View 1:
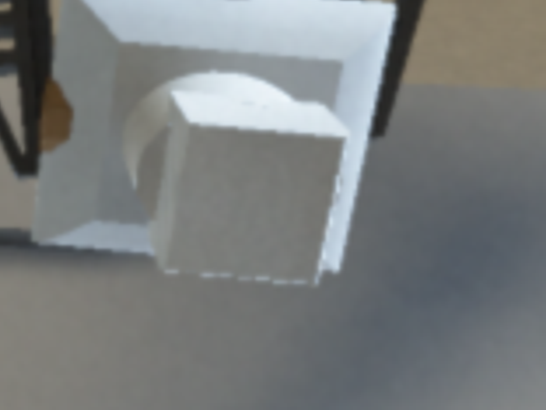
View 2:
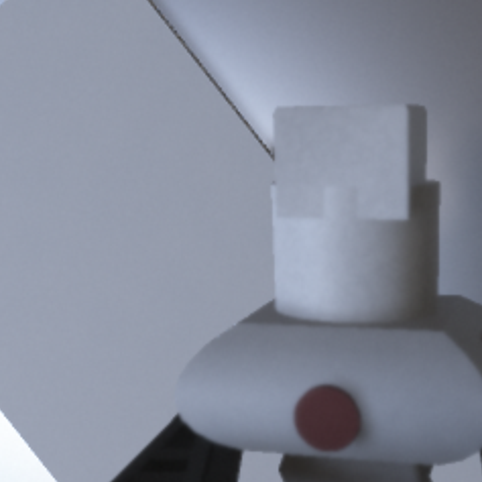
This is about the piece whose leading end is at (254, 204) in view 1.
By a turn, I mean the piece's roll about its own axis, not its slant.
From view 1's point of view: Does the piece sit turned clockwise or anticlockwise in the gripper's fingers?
Clockwise
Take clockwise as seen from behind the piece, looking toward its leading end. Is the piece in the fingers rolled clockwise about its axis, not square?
No
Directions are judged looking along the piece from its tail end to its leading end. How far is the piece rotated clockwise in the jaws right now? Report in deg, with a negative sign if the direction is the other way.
-12
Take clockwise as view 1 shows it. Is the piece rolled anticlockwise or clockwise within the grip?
Clockwise
